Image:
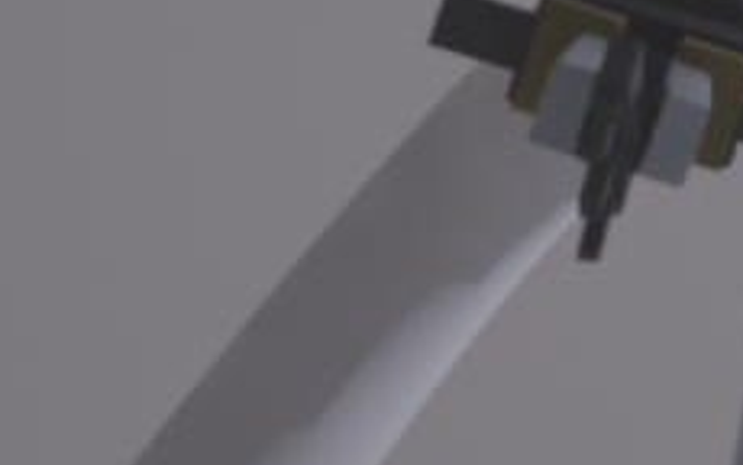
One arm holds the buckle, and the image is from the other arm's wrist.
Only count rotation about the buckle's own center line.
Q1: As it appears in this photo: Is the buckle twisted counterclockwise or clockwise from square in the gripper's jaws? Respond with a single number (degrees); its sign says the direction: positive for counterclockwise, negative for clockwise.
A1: +14
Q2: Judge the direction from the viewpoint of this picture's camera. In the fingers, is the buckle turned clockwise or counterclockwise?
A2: counterclockwise
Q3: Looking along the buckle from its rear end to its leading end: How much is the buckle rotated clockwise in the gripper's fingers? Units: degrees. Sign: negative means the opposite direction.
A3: +14
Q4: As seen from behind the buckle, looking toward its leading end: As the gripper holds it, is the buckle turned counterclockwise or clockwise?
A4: clockwise
